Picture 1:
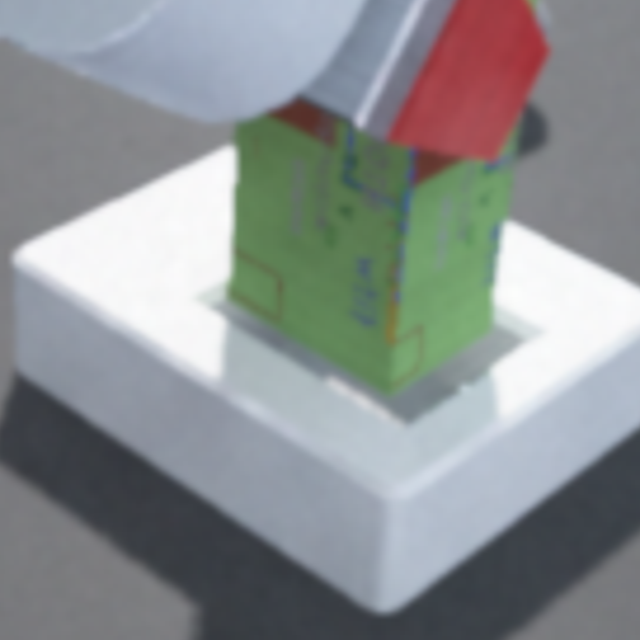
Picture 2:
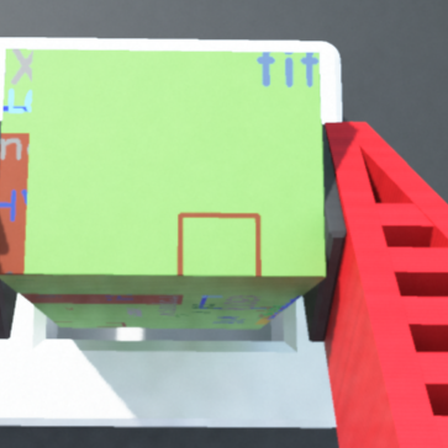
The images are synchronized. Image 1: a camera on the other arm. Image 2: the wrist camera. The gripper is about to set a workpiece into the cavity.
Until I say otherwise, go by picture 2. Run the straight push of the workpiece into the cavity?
Yes. It's lined up and straight, so guide it straight in.
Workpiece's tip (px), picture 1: (358,316)
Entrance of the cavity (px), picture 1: (369,314)
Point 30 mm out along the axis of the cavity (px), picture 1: (385,151)
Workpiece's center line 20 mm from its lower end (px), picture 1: (368,209)
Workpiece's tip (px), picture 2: (160,257)
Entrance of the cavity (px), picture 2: (165,248)
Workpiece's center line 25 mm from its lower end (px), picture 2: (161,229)
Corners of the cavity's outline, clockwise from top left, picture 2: (50,158), (282,161), (285,340), (43,338)
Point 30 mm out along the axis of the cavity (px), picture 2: (167,211)
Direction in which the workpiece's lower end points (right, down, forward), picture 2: [-0.01, 0.20, 0.98]
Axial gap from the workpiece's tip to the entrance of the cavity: 0.1 mm
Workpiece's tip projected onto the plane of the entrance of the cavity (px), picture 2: (160,257)
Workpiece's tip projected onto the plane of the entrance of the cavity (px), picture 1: (358,316)
